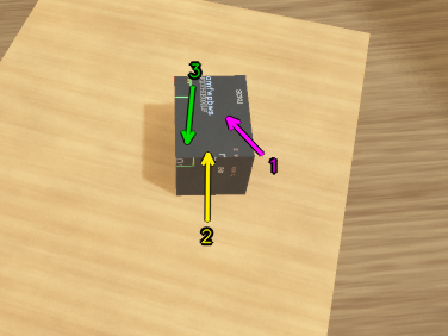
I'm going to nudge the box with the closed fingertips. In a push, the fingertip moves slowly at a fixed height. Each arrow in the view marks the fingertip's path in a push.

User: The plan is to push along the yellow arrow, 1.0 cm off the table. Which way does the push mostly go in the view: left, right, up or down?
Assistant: up

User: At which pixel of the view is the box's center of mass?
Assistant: [210, 136]

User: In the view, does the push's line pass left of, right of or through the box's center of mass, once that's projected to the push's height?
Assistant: Through it

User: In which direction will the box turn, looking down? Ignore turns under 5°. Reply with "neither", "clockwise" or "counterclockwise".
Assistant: neither
